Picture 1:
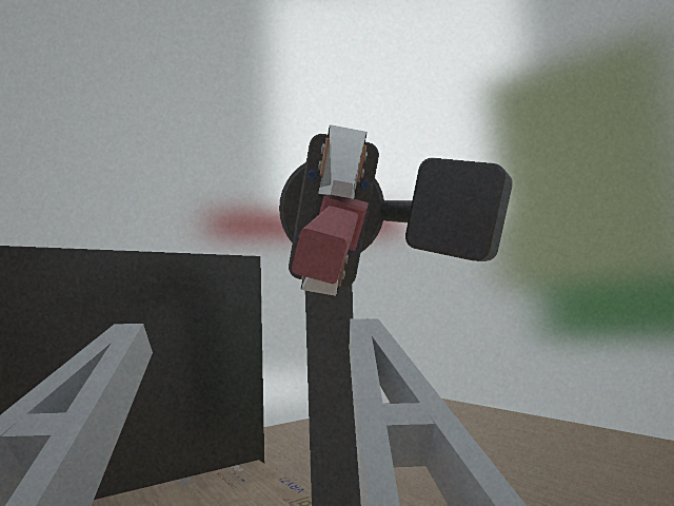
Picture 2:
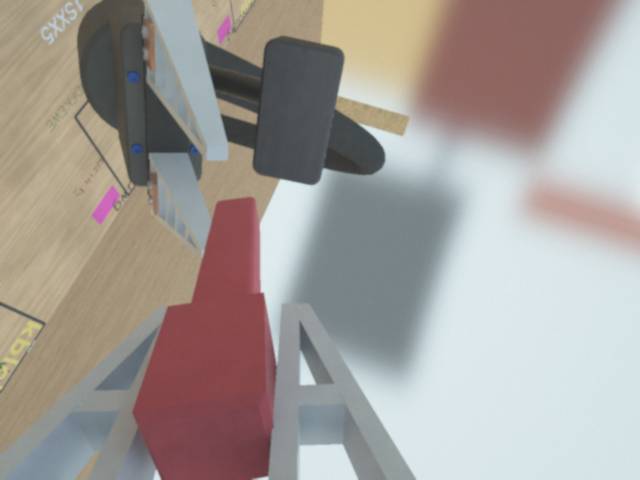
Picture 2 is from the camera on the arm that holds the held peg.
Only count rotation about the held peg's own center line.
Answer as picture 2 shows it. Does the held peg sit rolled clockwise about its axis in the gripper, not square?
No
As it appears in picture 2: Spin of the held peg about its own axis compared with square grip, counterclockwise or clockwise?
Counterclockwise
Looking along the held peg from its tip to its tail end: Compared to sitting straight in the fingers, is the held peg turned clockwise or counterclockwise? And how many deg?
Clockwise, 5 deg
